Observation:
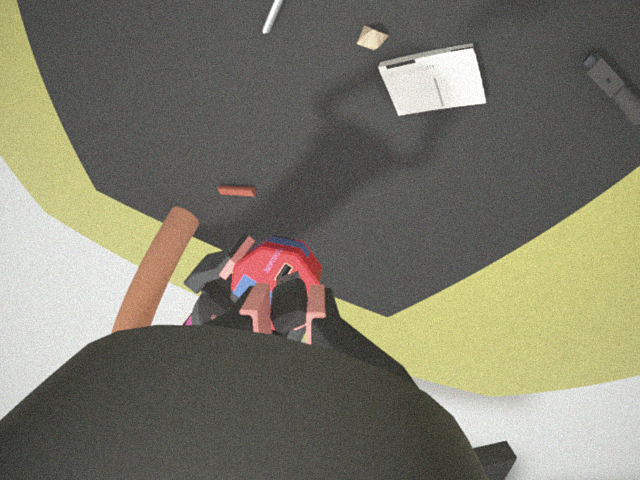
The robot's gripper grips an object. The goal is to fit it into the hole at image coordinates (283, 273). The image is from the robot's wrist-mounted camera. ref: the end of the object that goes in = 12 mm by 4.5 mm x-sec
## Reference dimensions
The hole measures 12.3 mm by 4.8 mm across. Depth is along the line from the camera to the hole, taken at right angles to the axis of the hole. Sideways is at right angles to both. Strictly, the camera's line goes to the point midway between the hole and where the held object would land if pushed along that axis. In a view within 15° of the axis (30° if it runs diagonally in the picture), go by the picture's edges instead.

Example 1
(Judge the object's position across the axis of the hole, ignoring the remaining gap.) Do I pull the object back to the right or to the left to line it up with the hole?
left
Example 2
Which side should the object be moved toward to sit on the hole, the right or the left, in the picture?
left
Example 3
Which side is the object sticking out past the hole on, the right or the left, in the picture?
right
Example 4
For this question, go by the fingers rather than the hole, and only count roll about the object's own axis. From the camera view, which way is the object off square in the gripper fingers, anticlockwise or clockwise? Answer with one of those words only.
anticlockwise
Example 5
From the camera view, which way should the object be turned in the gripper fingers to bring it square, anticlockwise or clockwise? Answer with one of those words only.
clockwise
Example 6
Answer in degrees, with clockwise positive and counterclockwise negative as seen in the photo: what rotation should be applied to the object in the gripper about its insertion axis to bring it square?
+22.7°
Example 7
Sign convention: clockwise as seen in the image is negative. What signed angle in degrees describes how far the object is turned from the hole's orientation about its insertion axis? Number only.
-35.2
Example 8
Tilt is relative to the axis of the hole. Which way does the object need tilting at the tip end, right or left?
Right
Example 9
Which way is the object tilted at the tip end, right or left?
Left
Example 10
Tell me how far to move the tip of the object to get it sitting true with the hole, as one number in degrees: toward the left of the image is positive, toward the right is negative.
-10.8°
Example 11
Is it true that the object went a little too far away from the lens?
No
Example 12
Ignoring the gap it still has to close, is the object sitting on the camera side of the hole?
Yes
